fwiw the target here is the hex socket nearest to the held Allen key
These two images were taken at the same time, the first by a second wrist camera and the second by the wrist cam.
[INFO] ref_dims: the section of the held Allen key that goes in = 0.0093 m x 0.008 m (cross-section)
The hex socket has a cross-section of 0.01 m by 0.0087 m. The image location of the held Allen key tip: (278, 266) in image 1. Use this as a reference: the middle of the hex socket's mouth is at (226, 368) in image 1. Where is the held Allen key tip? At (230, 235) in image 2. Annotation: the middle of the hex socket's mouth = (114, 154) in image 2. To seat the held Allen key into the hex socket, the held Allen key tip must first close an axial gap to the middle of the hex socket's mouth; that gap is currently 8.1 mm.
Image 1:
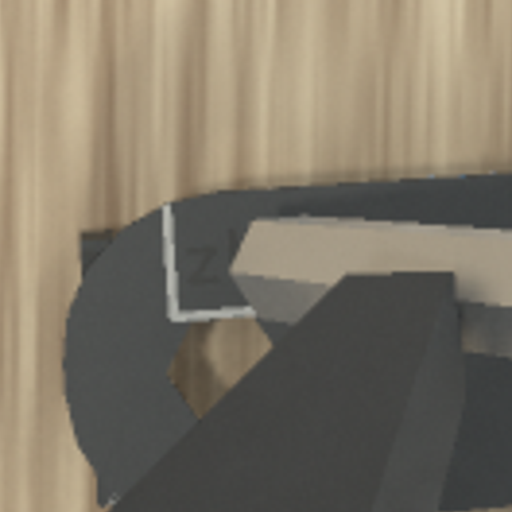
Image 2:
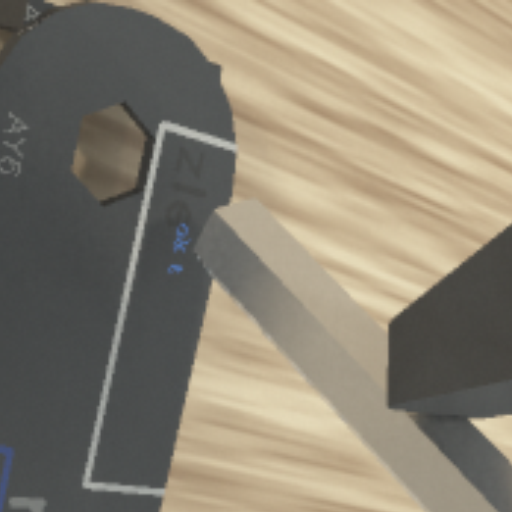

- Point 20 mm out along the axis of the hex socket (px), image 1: (243, 407)
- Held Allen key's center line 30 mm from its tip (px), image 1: (468, 287)
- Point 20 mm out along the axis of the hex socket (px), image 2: (246, 192)
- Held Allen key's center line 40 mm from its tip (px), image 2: (466, 487)
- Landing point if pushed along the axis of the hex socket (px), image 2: (180, 219)
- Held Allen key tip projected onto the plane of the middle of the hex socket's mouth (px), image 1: (270, 256)
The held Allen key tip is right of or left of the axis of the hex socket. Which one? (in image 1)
Right
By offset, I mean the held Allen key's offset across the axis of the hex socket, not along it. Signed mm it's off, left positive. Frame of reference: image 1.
-3.9 mm
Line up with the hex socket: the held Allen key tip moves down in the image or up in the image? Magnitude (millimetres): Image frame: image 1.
Down, 9.5 mm
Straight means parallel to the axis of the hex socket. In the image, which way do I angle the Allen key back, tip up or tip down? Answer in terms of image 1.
Tip up
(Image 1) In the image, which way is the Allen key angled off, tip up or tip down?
Tip down
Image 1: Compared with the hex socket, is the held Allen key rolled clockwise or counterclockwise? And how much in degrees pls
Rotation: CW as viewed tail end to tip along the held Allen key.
Clockwise, 1 deg
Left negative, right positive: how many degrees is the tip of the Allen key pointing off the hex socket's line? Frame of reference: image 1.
-21°
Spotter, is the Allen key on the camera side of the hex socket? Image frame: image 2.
No
